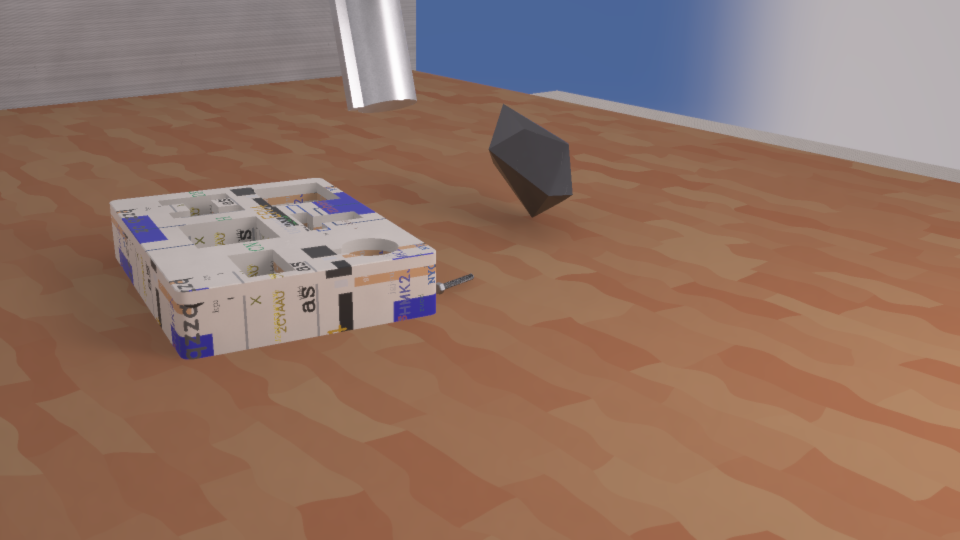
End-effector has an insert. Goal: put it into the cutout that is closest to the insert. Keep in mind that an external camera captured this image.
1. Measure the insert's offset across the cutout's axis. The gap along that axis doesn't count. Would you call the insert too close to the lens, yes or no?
Yes

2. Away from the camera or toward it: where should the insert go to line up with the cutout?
Away from it

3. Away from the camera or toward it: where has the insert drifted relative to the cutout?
Toward it

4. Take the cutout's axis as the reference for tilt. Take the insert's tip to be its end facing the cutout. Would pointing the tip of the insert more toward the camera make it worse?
Yes

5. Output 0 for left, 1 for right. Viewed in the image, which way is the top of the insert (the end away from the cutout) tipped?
0

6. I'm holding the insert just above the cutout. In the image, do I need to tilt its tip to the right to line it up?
No

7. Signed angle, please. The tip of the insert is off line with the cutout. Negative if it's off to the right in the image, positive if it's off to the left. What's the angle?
-9°

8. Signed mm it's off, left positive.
-10.9 mm

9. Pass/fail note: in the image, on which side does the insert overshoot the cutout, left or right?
Right
